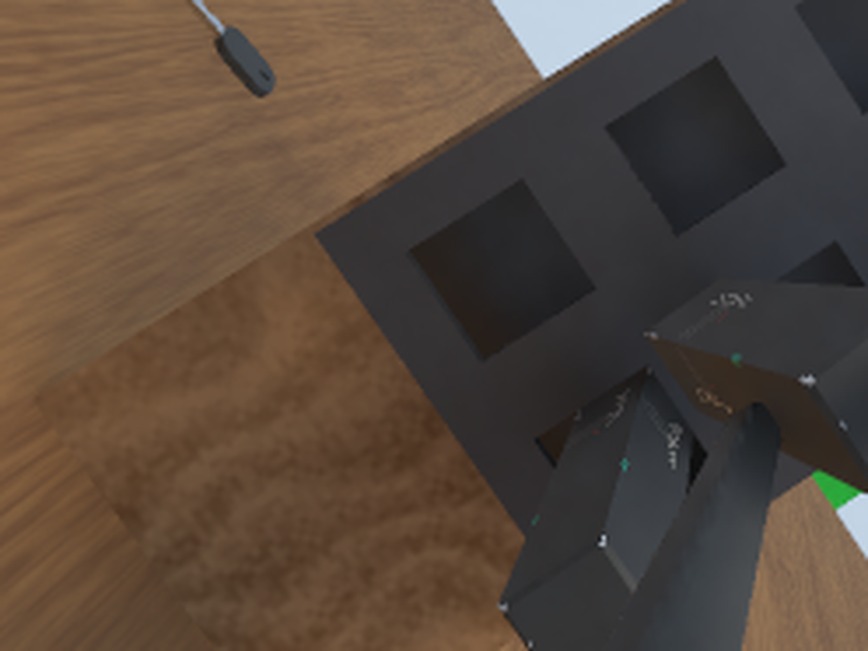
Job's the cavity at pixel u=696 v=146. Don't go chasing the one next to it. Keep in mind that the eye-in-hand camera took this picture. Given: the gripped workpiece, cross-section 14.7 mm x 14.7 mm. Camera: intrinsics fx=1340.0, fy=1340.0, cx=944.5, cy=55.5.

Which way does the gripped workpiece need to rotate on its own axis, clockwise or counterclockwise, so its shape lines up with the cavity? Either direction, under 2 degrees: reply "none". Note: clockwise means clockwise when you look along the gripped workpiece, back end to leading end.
none
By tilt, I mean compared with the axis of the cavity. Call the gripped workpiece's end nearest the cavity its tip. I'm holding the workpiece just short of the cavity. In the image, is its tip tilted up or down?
Down
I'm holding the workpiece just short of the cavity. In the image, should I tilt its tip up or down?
Up
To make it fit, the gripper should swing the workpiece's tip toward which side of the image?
Right
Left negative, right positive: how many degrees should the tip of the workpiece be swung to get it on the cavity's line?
14°
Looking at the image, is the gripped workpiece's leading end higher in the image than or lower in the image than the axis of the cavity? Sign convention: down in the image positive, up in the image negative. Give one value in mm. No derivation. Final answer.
31
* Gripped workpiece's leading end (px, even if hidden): (707, 342)
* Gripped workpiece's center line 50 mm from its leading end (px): (792, 366)
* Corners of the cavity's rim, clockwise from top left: (602, 127), (716, 55), (787, 165), (675, 237)
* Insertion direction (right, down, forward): [-0.15, -0.02, 0.99]
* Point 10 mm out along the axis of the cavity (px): (694, 151)
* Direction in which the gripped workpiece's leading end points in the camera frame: [-0.38, 0.14, 0.91]
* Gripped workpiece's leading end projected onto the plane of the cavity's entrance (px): (708, 328)
